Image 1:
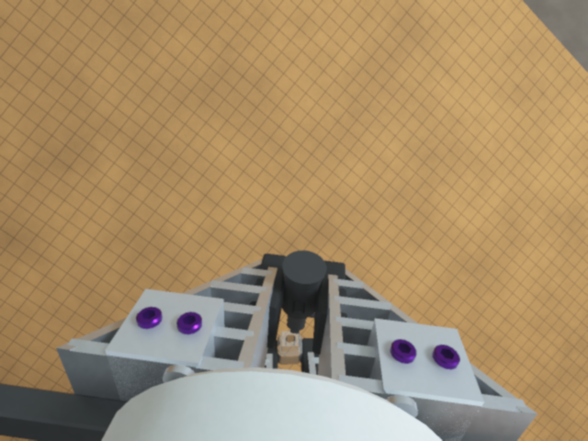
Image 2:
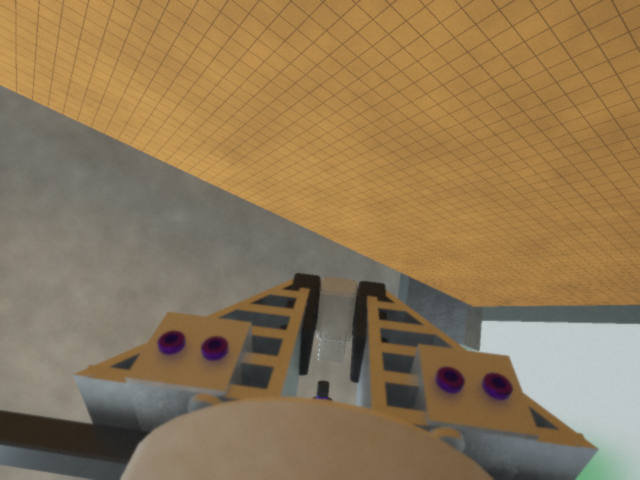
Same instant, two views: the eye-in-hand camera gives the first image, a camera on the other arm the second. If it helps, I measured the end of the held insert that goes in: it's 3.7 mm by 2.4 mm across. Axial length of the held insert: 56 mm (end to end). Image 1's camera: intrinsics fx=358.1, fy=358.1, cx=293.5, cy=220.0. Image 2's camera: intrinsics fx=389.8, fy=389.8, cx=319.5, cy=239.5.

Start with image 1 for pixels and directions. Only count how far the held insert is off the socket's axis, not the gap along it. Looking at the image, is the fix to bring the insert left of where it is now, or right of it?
The fix is to bring it left.
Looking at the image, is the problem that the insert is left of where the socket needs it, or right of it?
It's right of it.
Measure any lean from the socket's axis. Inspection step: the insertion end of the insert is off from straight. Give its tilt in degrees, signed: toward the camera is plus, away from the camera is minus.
-2°
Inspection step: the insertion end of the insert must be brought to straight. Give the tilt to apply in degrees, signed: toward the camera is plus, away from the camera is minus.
2°
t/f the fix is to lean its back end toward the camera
false
